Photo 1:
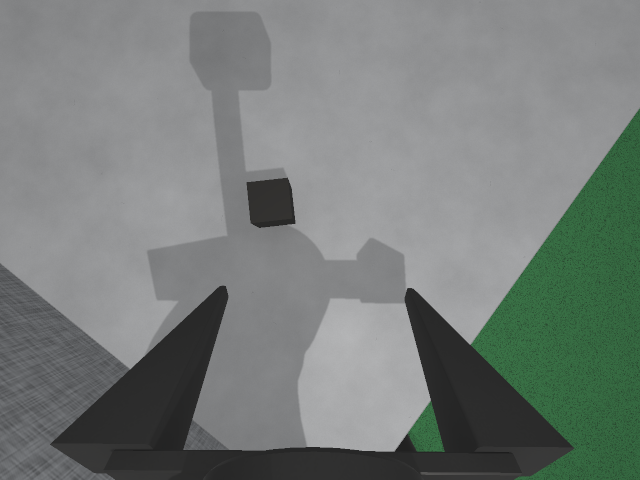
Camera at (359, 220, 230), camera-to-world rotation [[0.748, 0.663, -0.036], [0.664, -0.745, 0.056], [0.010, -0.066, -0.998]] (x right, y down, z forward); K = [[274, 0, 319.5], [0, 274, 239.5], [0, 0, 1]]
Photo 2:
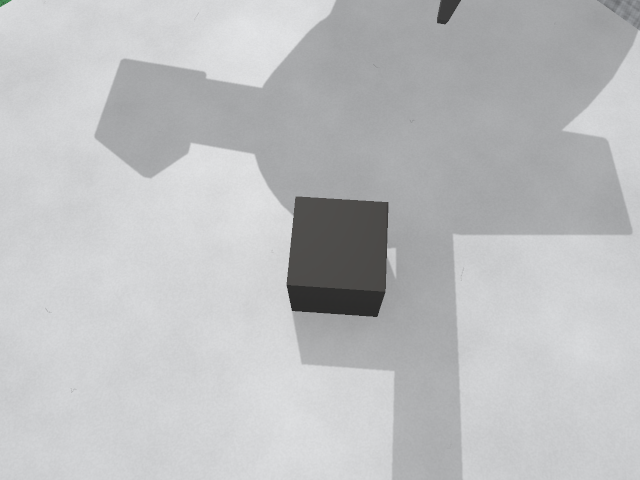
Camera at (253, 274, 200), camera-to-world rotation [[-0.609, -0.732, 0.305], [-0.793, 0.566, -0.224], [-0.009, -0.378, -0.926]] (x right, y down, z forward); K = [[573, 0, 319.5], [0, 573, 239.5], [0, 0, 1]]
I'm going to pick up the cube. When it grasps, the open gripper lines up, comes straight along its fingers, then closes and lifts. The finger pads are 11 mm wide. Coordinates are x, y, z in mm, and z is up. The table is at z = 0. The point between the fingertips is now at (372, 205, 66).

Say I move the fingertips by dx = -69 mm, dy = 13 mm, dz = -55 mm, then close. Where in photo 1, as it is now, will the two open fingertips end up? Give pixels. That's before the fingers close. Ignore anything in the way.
(197, 212) and (329, 214)

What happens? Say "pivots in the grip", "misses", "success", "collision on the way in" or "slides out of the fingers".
success

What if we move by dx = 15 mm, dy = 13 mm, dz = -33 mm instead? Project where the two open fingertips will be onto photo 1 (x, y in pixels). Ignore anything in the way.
(269, 285) and (418, 287)

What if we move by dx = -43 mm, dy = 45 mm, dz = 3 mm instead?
(223, 185) and (401, 188)

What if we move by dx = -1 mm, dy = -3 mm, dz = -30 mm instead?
(238, 288) and (388, 290)

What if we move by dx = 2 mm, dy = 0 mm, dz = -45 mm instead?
(248, 285) and (388, 287)

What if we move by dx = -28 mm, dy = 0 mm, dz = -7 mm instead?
(198, 259) and (368, 262)

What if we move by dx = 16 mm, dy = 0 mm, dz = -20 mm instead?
(255, 304) and (414, 305)

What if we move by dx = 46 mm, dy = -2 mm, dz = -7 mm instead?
(283, 342) and (456, 344)
